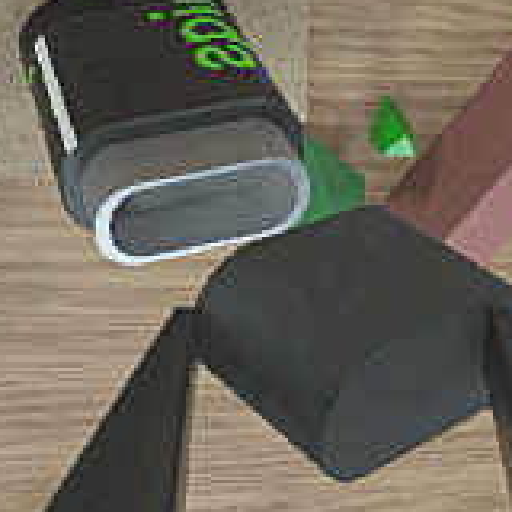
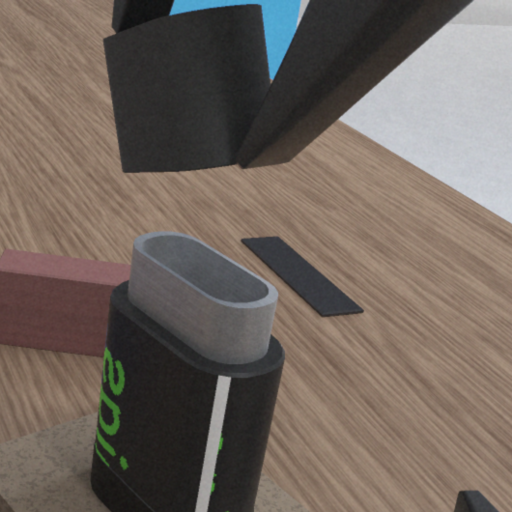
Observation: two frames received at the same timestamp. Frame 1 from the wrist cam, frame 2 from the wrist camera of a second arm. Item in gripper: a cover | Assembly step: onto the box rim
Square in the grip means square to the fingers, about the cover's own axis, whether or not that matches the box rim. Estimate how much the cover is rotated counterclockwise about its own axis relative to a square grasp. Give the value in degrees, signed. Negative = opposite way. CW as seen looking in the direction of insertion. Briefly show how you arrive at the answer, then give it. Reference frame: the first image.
Across its leading end, its midline runs from [290, 342] to [309, 221]
Square in the fingers, that would run from [299, 337] to [300, 225]
So it's rolled about 10° clockwise
Answer: -10

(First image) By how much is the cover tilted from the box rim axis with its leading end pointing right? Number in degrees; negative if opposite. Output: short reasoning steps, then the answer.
Leading end at [299, 283]
20 mm back along its center line: [397, 354]
If it were straight, that would be at [350, 379]
The difference has a component of 54.3 px right
At about 7.48 px/mm, that's 54.3 / 7.48 = 7.3 mm
Its back end leans asin(7.3 / 20) = 21° that way, so its leading end points left
Answer: -21

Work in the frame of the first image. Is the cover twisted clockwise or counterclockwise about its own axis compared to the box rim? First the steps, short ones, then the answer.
Across its leading end, its midline runs from [290, 342] to [309, 221]
Matched to the box rim, that would run from [300, 337] to [298, 225]
So it's rolled about 11° clockwise
Answer: Clockwise

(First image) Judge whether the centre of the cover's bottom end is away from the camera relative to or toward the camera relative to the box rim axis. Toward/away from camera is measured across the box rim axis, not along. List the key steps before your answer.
The first image: leading end at [299, 283], box rim at [206, 210]
The second image: leading end at [196, 164], box rim at [203, 266]
Let g be the gap along the axis, d the offset away from the first image's camera, and s the offset to the right in the first image
s ≈ 7.9 mm
In the first image it looks 15.4 mm out along the axis: 0.64 g + 0.77 d - 0.03 s = 15.4
In the second image it looks 19.5 mm out along the axis: 0.91 g + 0.38 d + 0.2 s = 19.5
Solving: g = 17.2 mm, d = 6.0 mm
Answer: Away

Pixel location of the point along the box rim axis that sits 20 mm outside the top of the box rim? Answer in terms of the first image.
[243, 293]

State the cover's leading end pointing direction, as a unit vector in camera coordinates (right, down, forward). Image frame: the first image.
[-0.65, -0.35, 0.67]

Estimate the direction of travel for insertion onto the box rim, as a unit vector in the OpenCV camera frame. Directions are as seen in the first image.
[-0.32, -0.47, 0.82]

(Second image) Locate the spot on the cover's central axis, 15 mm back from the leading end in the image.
[185, 86]

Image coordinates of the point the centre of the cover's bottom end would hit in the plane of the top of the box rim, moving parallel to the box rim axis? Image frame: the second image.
[184, 245]

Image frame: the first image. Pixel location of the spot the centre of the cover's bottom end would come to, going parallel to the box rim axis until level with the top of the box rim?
[263, 213]

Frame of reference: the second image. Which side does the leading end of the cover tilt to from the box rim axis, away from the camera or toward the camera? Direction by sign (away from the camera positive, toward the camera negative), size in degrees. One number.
-15

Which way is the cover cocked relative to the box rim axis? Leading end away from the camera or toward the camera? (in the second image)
Toward
